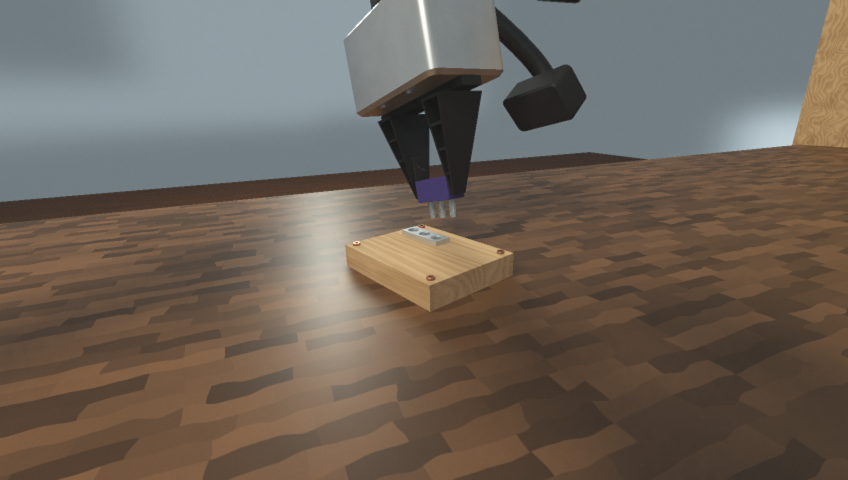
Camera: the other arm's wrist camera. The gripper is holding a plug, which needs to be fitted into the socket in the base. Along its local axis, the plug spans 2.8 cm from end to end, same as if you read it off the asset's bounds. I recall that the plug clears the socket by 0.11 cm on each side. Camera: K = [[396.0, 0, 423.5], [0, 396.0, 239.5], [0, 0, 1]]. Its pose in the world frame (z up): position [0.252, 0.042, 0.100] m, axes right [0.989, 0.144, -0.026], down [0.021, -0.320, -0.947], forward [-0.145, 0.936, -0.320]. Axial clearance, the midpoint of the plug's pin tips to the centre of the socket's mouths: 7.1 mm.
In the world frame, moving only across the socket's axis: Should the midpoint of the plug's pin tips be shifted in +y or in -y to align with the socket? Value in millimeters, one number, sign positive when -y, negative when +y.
15.4

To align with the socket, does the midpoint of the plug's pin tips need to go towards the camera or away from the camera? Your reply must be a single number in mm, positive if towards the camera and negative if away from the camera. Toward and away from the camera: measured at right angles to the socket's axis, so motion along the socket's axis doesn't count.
13.9

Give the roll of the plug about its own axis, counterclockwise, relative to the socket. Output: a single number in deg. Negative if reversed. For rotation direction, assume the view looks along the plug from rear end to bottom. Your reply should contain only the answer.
-5

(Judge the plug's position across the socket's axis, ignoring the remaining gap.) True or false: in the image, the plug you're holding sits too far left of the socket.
False

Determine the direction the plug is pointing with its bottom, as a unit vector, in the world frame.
[0.17, -0.17, -0.97]

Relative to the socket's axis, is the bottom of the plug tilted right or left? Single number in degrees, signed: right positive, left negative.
8

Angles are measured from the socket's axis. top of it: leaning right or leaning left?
left

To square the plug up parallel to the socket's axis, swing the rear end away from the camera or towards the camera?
towards

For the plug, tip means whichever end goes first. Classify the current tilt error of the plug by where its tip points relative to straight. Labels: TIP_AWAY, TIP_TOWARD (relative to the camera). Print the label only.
TIP_TOWARD

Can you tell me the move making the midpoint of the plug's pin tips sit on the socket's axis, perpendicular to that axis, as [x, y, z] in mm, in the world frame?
[-11.0, -15.4, 0.0]
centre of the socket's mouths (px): x=425, y=233
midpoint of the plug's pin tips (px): x=443, y=217
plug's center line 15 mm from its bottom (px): x=439, y=196
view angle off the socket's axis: 72°
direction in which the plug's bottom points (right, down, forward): [0.17, 0.98, 0.13]
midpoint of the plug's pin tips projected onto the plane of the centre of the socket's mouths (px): x=443, y=227
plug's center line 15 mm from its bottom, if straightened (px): x=443, y=196
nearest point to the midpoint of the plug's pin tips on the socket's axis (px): x=424, y=223
